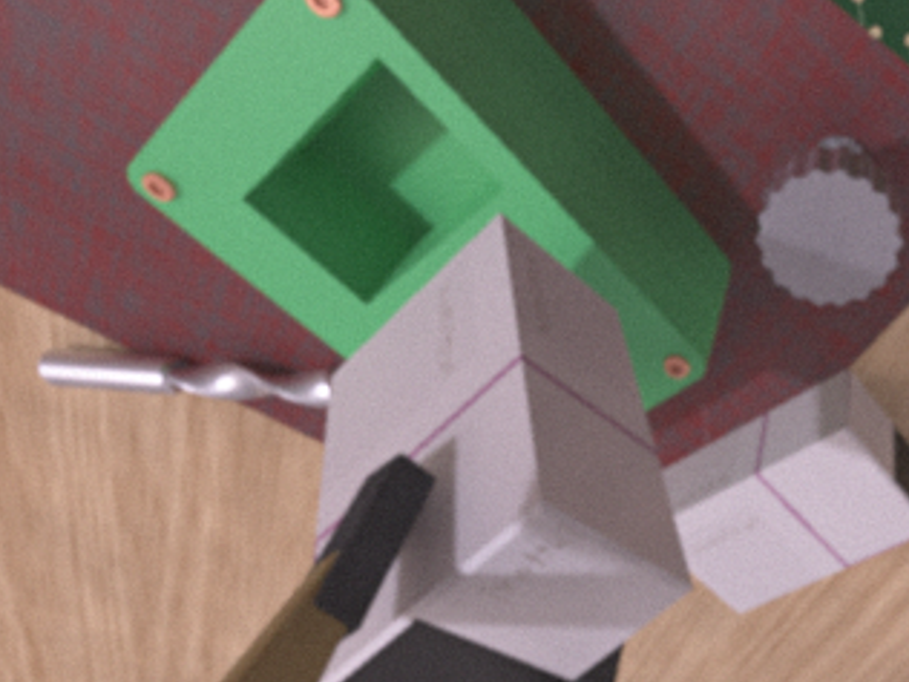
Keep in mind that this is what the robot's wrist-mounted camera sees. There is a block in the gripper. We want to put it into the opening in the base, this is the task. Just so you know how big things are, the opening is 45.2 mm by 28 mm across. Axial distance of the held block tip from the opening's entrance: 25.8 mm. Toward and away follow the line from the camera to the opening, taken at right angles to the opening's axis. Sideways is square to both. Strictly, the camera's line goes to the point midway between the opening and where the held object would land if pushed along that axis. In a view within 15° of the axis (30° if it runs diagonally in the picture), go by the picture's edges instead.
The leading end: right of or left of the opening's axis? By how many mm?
right, 28 mm
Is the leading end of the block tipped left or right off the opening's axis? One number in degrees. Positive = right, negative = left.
-16
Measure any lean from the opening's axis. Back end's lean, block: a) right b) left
a
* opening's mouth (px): (371, 194)
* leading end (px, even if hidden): (477, 339)
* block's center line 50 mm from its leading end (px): (494, 531)
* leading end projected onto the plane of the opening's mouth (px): (519, 269)
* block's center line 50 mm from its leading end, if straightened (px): (360, 534)
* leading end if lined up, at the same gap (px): (308, 260)
